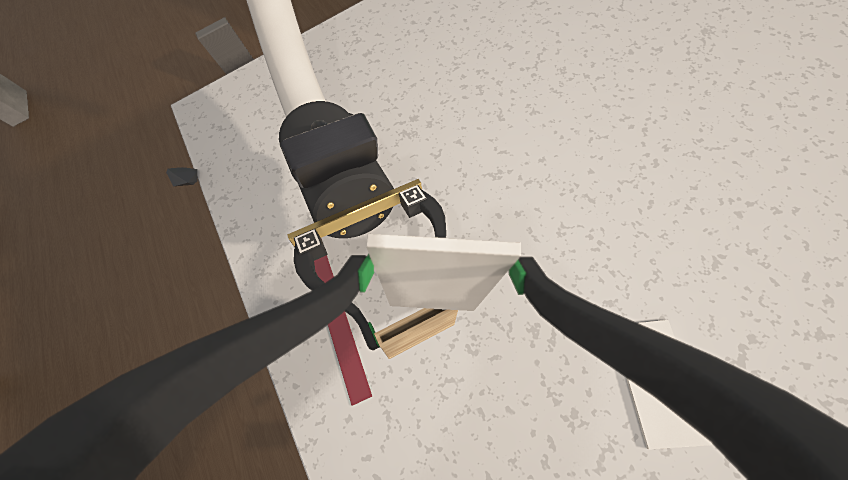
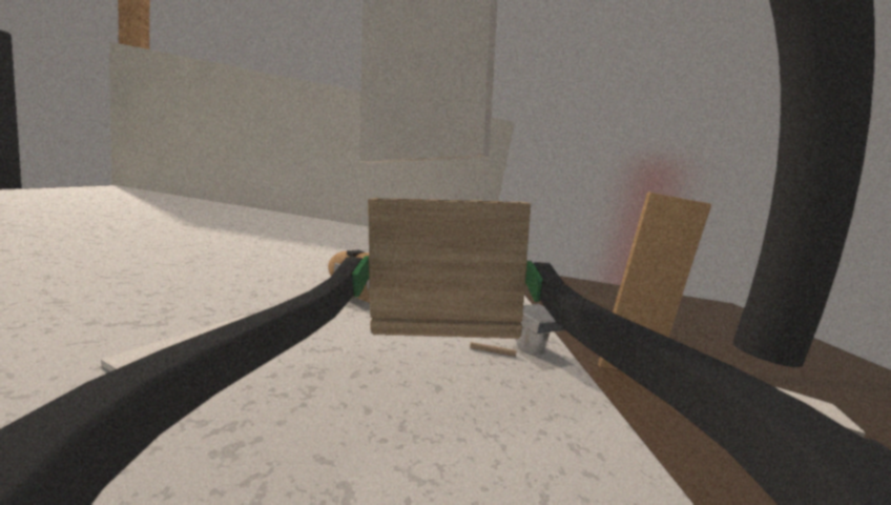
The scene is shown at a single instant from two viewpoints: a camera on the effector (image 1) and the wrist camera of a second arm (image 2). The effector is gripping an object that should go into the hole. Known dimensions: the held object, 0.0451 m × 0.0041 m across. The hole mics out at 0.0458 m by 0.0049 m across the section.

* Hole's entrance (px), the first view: [417, 319]
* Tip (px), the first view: [432, 304]
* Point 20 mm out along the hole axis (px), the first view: [416, 310]
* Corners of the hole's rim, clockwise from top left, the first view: [378, 334], [450, 298], [454, 305], [382, 342]
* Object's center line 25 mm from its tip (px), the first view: [434, 294]
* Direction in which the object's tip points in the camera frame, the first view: [-0.02, 0.36, 0.93]
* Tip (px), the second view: [418, 159]
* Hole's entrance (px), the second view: [449, 200]
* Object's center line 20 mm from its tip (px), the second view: [421, 91]
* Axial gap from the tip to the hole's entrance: 12.1 mm
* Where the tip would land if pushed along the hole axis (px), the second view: [418, 199]
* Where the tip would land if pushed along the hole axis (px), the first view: [431, 311]
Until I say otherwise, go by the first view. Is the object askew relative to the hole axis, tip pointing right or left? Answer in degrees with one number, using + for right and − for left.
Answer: -2
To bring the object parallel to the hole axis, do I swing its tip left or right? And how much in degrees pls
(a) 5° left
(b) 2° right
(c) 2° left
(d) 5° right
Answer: b
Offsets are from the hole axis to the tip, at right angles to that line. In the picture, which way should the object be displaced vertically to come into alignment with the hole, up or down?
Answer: Down
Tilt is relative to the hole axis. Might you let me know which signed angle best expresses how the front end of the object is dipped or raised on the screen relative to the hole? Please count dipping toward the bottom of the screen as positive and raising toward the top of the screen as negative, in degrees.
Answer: -6°
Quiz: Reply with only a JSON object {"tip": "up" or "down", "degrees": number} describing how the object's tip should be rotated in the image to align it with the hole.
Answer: {"tip": "down", "degrees": 6}
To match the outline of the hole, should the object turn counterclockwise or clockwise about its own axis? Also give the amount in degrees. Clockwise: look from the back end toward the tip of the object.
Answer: 31° counterclockwise
